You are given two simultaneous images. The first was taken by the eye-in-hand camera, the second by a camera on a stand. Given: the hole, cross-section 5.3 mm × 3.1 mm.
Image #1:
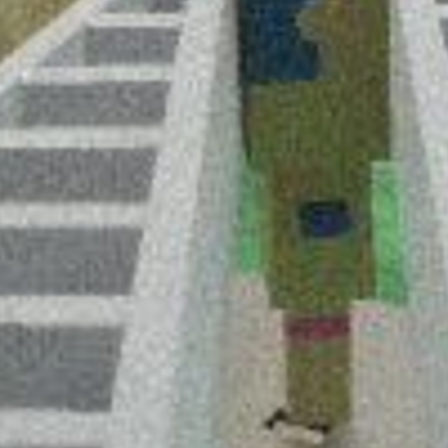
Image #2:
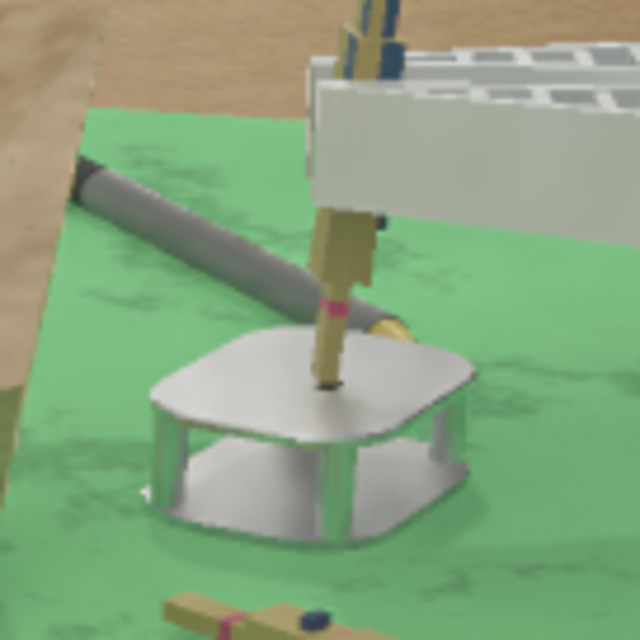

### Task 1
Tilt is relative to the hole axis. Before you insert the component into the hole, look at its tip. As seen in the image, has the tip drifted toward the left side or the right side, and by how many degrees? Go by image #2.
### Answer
The left side, 4 degrees
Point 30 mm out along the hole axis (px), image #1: [280, 102]
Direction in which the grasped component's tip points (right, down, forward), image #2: [-0.15, 0.95, 0.26]
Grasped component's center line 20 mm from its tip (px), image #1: [314, 218]
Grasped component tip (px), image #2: [324, 378]
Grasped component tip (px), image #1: [318, 414]
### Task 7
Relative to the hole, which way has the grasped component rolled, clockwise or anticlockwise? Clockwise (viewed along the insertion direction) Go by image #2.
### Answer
Anticlockwise
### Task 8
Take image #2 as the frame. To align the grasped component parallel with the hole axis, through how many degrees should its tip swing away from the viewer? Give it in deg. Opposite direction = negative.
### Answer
2
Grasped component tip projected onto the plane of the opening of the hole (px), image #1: [318, 419]
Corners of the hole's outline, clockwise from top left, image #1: [277, 407], [335, 422], [318, 443], [260, 427]
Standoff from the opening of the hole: 0.5 mm
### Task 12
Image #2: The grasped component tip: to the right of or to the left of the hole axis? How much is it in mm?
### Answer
Left, 0.8 mm
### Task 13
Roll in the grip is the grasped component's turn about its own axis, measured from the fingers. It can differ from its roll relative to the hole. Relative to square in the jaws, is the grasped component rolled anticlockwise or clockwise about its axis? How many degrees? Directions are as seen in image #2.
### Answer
Unclear from this view: probably between 0° and 28° anticlockwise. A closer look or another angle would help.
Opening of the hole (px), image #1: [297, 425]
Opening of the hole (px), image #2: [329, 385]
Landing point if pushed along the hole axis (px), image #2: [323, 381]
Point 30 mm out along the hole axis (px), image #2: [343, 174]
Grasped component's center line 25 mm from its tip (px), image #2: [349, 202]
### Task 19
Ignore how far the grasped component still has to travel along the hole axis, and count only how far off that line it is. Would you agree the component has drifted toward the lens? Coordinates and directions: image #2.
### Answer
No
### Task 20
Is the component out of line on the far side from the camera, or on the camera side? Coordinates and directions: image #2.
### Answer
On the far side from the camera, 1.7 mm.
